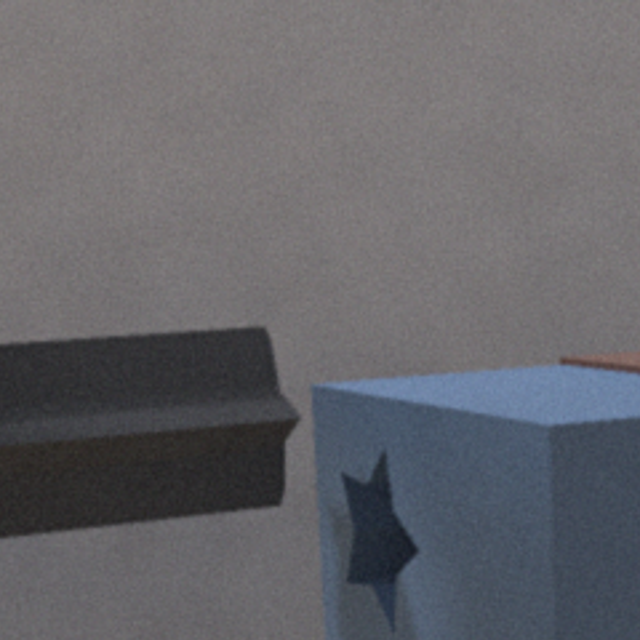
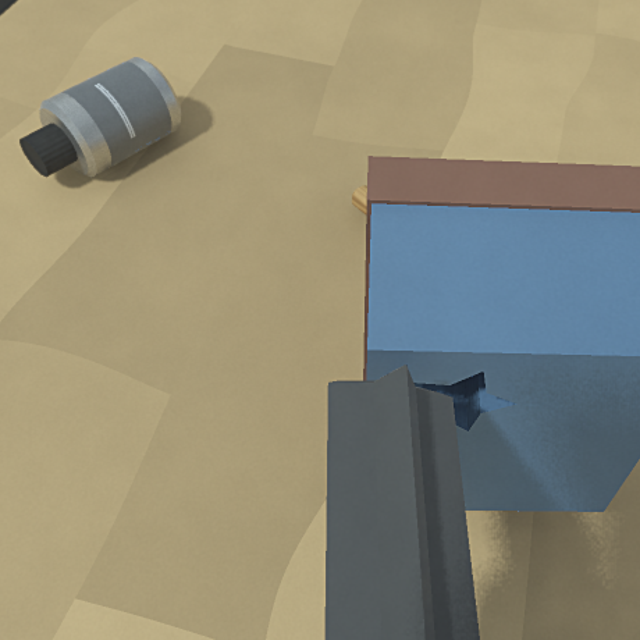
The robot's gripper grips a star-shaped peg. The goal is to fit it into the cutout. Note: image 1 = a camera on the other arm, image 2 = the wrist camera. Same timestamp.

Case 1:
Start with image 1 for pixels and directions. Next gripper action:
Tilt the star-shaped peg's back end 2.6° away from the viewer, pivoting on its tip. Twist it 3.3° clockwise, as seen from its back end. Move the star-shaped peg 15 mm toward the bottom of the picture and 11 mm toward the viewer. Then slide it straight in.
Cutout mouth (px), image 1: (376, 537)
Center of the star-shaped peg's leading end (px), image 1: (268, 415)
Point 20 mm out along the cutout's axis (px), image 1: (211, 557)
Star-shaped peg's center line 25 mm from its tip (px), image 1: (61, 434)
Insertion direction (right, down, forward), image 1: [0.87, -0.15, 0.47]
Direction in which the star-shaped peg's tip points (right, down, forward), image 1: [0.85, -0.16, 0.51]
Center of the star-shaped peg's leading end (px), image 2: (385, 395)
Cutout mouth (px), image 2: (456, 402)
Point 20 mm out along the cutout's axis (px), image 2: (463, 507)
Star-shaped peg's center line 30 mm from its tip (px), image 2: (394, 586)
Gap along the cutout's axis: 7 mm
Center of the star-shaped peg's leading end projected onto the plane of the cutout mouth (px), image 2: (385, 360)
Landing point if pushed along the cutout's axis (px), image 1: (322, 411)
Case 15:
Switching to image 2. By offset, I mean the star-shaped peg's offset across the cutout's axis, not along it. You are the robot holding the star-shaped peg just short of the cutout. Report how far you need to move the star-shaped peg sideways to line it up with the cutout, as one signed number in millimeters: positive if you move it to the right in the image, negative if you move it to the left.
+12 mm
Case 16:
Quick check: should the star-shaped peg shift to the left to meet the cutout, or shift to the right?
It should shift to the right.
